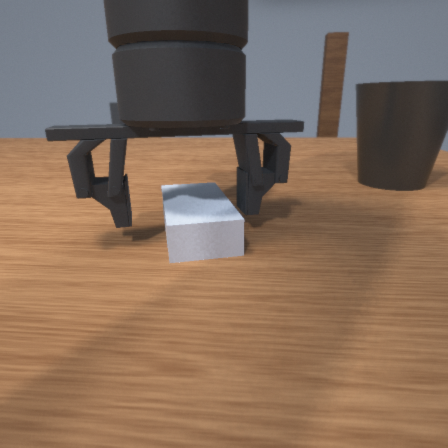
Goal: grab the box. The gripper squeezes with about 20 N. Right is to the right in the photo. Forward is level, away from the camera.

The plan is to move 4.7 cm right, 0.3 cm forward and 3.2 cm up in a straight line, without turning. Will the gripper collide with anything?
No.
